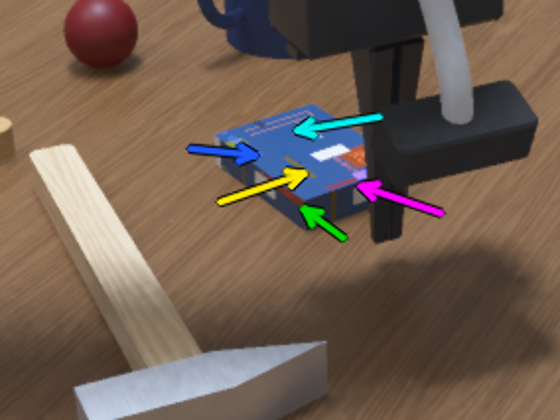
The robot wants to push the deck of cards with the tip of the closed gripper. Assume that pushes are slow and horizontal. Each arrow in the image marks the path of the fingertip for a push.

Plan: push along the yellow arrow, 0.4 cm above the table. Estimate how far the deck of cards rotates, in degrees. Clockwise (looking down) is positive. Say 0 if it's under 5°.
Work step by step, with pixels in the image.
The push goes from (220, 202) to (303, 173).
In the image, it goes mostly right.
The center of mass is at (309, 164). Projected to the push's height, it's at (309, 172).
The push's line passes through the center of mass.
Pushing right, through the center of mass, slides it with almost no turn.
Answer: 0
